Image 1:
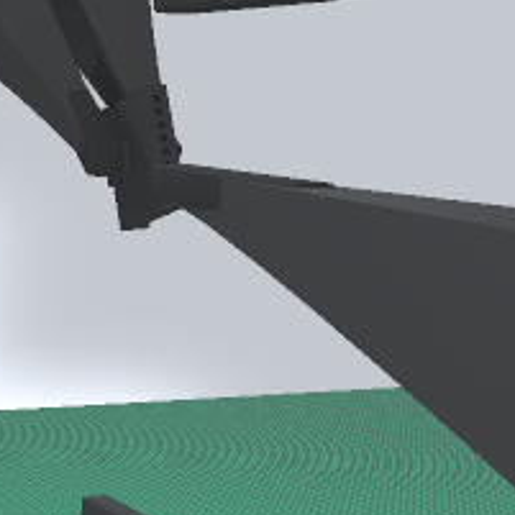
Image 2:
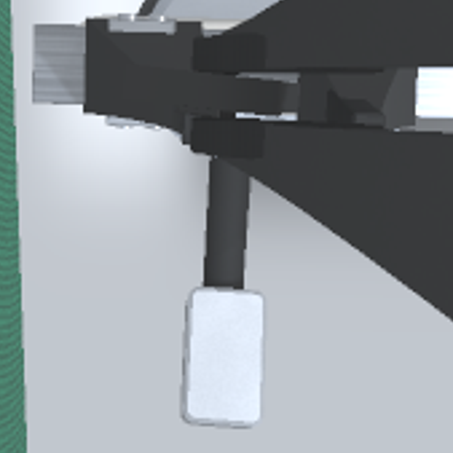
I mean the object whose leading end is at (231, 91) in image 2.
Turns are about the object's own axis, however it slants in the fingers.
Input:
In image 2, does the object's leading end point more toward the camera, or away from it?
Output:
away
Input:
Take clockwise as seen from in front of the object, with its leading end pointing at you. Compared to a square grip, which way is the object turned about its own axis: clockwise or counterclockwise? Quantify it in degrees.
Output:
counterclockwise, 5°
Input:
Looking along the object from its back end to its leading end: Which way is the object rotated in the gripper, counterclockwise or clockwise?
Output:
clockwise
